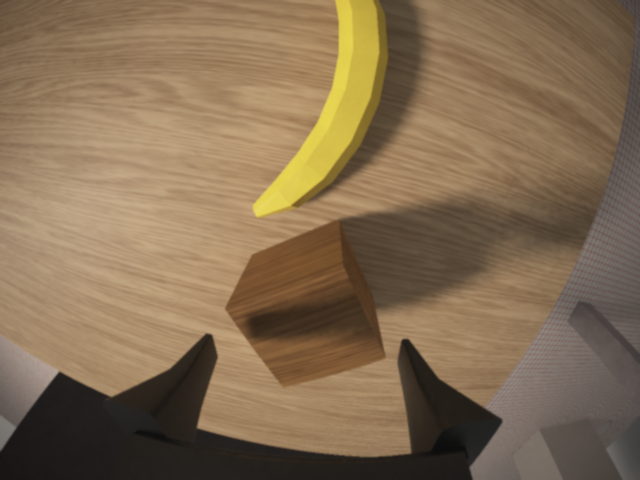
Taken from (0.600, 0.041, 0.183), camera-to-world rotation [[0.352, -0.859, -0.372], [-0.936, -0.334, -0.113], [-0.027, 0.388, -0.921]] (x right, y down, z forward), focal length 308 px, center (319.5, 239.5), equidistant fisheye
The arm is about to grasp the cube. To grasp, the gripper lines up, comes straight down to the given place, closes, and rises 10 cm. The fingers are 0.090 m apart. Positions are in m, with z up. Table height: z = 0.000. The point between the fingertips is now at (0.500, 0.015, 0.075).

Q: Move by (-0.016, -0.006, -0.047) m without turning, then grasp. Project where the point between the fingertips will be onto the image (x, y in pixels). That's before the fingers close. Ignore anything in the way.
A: (311, 319)

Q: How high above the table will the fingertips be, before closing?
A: 0.028 m

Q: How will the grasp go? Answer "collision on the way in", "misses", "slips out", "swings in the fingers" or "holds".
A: holds

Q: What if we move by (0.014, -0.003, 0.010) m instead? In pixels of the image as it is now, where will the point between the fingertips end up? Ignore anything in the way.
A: (321, 347)

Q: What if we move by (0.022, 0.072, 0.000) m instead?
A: (168, 263)

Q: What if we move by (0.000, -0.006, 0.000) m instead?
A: (318, 354)

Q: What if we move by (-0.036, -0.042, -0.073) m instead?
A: (348, 332)
